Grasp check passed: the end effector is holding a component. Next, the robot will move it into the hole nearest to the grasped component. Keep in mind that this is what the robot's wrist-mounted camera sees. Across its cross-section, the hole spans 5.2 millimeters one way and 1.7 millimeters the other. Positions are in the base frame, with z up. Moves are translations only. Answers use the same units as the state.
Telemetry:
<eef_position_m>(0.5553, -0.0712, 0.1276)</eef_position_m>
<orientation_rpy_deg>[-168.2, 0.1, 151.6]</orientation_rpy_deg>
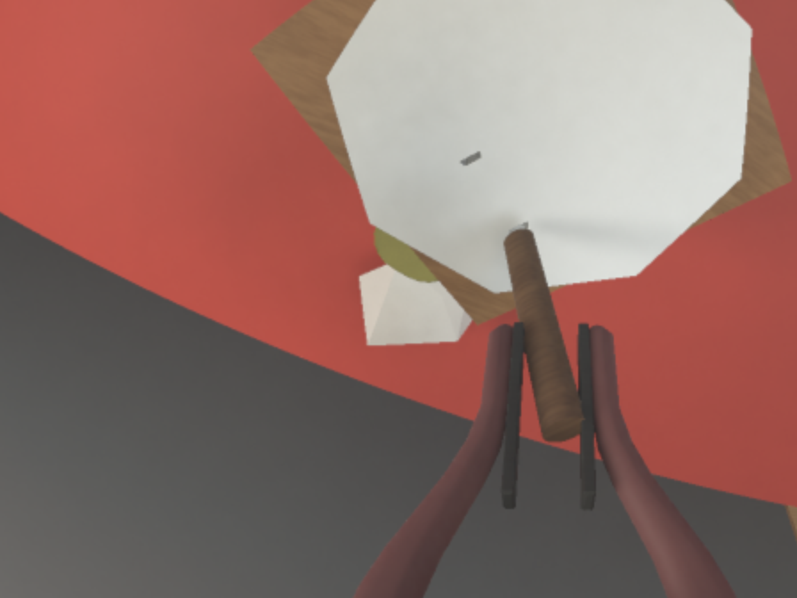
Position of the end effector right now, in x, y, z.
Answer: (0.5553, -0.0712, 0.1276)

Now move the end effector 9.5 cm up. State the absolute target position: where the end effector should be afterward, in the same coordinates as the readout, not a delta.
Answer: (0.5553, -0.0712, 0.2226)
